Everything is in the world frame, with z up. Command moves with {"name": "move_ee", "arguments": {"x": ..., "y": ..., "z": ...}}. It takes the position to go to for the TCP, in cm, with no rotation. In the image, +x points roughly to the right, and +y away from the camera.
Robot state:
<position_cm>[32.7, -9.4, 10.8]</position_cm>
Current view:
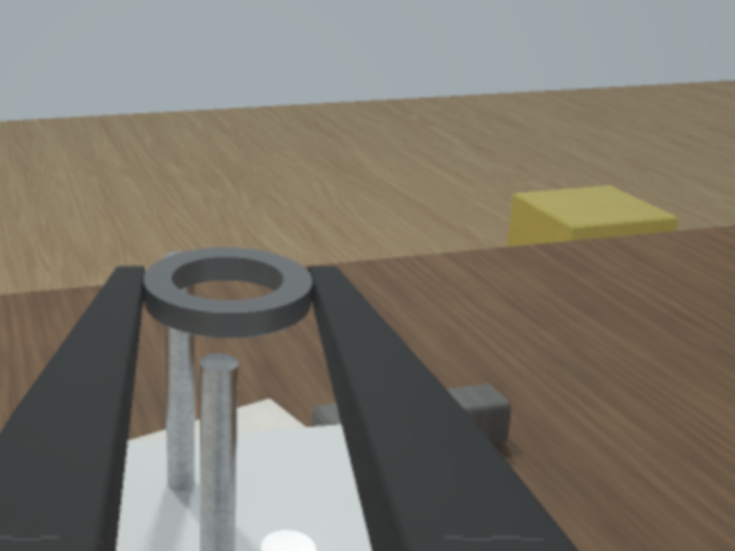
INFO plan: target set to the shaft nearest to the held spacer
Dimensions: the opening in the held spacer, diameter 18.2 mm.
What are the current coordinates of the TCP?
[32.7, -9.4, 10.8]

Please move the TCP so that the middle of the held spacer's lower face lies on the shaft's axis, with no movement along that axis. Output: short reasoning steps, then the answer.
Now at [32.7, -9.4, 10.8]
Move by [-0.2, -0.4, 0.0]
x: 32.7 - 0.2 = 32.5
y: -9.4 - 0.4 = -9.8
z: 10.8 + 0.0 = 10.8
=> {"name": "move_ee", "arguments": {"x": 32.5, "y": -9.8, "z": 10.8}}
